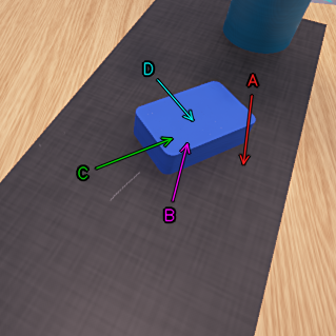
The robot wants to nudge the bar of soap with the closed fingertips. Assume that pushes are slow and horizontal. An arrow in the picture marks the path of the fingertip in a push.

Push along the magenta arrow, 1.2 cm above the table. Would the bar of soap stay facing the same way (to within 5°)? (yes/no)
no
